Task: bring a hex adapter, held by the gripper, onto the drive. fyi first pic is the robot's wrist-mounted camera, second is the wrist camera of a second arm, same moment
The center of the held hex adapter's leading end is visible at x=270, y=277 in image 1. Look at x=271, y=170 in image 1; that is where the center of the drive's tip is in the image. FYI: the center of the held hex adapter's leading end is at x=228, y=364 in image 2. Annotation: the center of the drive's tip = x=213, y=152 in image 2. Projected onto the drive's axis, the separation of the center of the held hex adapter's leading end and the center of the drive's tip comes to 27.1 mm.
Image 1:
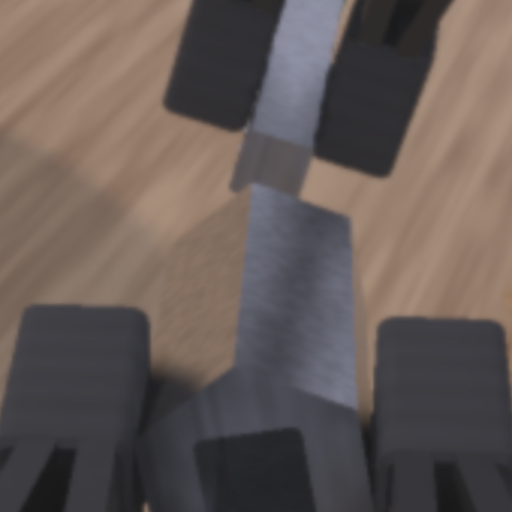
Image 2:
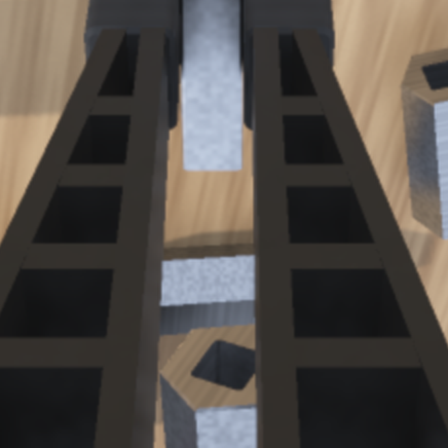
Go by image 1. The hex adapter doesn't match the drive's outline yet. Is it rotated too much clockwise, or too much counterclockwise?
It's rotated too much counterclockwise.
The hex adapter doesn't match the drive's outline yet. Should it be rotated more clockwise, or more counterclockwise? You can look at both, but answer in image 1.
It should be rotated more clockwise.
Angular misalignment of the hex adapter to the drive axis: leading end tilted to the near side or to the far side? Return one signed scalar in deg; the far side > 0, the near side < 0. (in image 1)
4
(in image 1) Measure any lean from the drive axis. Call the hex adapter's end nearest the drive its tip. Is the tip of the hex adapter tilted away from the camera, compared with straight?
Yes
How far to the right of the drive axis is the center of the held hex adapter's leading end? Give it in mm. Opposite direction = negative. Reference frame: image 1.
2
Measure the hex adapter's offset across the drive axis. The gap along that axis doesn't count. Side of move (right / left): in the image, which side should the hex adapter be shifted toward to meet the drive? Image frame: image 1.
Left
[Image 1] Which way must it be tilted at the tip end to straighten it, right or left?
right
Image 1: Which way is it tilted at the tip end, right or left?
left
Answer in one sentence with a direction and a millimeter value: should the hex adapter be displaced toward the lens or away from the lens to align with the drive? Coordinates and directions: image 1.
It should be displaced 3 mm away from the lens.
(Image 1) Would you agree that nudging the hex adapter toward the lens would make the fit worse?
Yes
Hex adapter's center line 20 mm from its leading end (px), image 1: x=262, y=389
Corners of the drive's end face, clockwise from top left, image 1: x=247, y=128, x=315, y=149, x=294, y=211, x=227, y=190
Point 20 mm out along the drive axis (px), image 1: x=248, y=264
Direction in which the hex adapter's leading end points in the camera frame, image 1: [0.03, -0.34, 0.94]
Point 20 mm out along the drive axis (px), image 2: x=214, y=297
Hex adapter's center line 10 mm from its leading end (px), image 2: x=232, y=434
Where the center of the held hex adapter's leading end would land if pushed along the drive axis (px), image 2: x=228, y=168
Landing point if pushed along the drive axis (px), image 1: x=298, y=147
